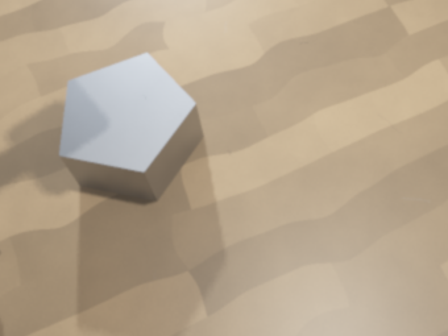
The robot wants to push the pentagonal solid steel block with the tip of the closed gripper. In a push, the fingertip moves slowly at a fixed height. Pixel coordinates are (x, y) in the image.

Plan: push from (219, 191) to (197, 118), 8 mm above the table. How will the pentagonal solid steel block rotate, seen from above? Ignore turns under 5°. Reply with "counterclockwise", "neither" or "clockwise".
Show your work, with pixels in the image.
In the image, it goes mostly up.
The center of mass is at (130, 127). Projected to the push's height, it's at (134, 136).
The push's line passes right of the center of mass.
Pushing up, right of the center of mass, turns it counterclockwise.
Answer: counterclockwise
